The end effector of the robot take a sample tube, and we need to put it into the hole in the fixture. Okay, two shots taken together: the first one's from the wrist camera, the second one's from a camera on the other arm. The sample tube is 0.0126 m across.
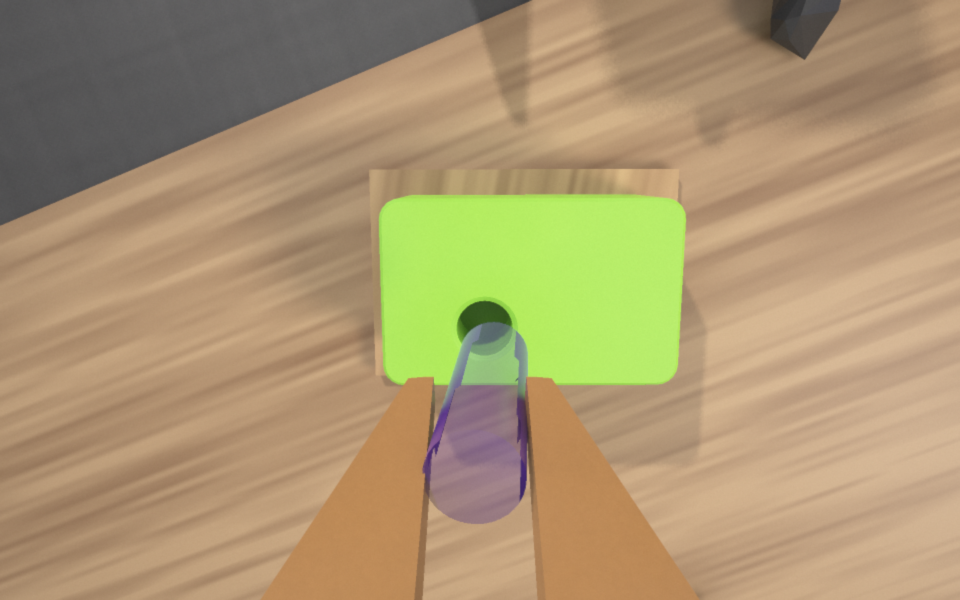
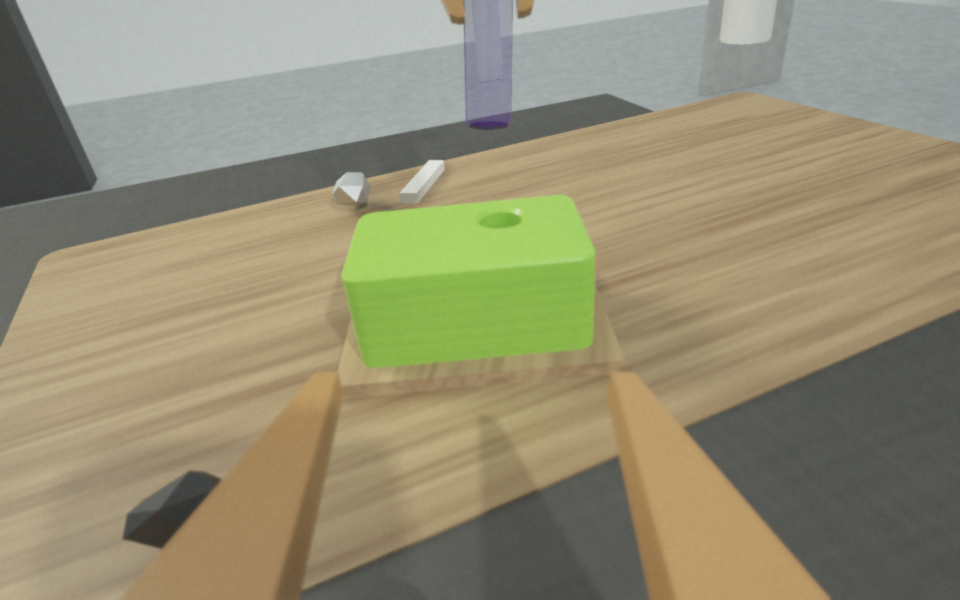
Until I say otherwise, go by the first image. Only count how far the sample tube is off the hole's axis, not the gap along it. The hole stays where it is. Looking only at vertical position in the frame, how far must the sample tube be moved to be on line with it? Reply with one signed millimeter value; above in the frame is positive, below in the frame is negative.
-2.3 mm
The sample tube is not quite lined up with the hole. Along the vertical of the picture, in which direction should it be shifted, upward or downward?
Downward
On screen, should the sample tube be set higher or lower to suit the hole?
lower
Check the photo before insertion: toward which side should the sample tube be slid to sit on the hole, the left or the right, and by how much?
The left, 1.6 mm
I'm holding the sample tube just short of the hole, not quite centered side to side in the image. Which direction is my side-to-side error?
Rightward.
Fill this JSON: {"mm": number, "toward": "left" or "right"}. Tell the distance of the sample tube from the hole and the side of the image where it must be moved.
{"mm": 1.6, "toward": "left"}
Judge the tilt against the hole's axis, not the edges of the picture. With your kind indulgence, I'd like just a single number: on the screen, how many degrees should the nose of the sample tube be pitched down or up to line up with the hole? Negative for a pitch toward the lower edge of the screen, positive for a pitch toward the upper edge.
-4°
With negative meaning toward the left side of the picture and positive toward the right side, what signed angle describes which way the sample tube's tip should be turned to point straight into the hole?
-4°
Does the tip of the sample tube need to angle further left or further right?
Further left
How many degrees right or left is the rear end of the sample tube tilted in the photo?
4° left.
